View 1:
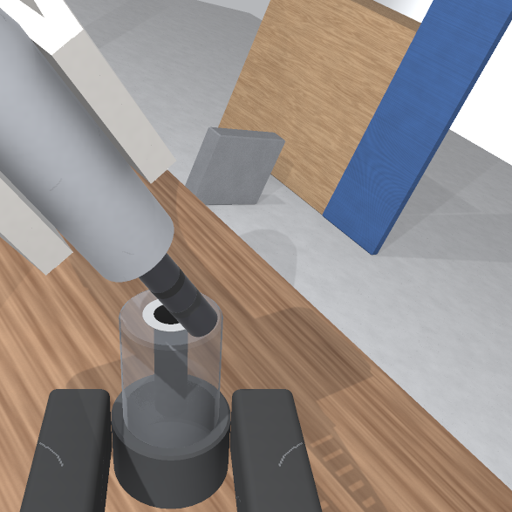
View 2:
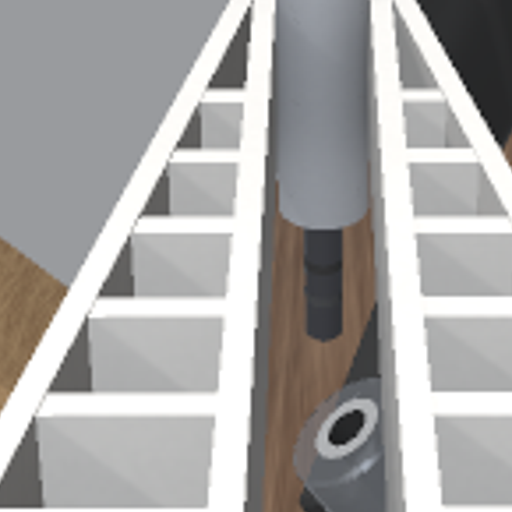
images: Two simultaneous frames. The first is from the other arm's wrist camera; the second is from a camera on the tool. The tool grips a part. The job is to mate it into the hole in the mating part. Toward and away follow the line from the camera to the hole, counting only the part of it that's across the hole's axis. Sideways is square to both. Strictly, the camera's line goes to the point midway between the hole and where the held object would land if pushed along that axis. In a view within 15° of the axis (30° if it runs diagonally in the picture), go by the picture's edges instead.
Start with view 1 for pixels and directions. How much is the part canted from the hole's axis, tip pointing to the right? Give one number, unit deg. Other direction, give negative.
28
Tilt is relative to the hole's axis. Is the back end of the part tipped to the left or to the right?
left
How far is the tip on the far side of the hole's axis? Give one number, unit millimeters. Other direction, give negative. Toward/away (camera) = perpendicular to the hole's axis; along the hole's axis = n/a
-7.5
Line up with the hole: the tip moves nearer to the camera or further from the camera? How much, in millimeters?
7.5 mm further
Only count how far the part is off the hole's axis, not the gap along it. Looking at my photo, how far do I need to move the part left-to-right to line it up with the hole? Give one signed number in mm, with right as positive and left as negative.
-3.6 mm
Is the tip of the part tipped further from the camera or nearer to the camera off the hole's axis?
further
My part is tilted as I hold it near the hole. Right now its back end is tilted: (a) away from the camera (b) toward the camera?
b
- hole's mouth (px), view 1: [170, 314]
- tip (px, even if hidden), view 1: [204, 324]
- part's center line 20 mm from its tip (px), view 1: [98, 202]
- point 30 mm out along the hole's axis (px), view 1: [170, 55]
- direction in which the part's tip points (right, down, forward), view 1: [0.48, 0.61, 0.63]
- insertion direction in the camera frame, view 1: [0.00, 0.88, 0.47]
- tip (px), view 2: [324, 333]
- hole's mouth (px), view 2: [347, 427]
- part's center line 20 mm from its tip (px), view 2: [323, 146]
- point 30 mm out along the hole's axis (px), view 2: [149, 190]
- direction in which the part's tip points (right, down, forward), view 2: [0.01, 0.92, 0.40]
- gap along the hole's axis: 4.3 mm
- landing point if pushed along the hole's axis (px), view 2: [349, 364]
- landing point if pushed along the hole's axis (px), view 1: [203, 357]
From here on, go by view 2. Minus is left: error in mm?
3.8 mm
